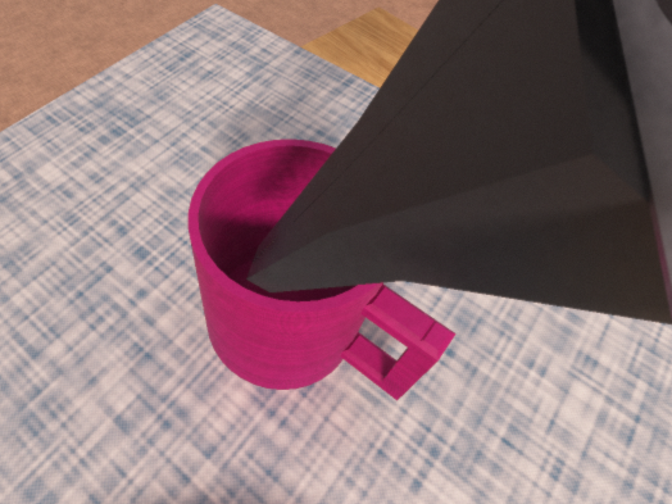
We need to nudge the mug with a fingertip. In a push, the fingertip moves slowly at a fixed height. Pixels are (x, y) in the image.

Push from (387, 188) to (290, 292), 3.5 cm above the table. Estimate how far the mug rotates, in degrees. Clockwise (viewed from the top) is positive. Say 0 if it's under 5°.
0
